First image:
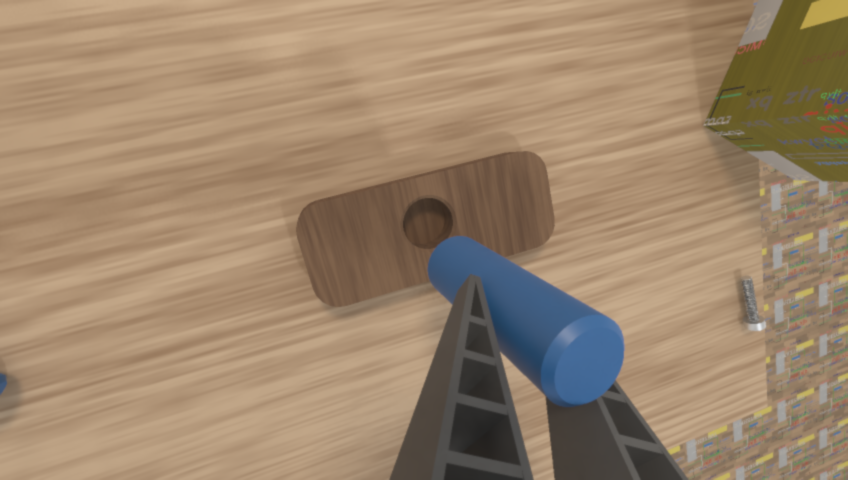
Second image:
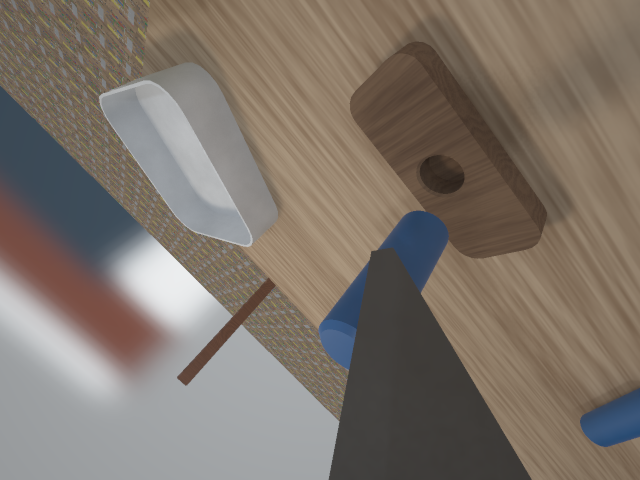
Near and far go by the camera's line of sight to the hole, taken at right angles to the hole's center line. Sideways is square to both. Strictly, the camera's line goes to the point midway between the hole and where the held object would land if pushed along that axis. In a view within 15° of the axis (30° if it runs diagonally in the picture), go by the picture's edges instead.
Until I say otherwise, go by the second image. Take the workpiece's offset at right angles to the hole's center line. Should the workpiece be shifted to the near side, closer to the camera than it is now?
No

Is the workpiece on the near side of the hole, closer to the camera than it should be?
Yes

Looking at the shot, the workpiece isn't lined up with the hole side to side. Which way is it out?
Right

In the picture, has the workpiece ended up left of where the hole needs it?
No

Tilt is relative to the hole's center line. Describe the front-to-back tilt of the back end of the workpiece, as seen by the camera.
Leaning toward the camera
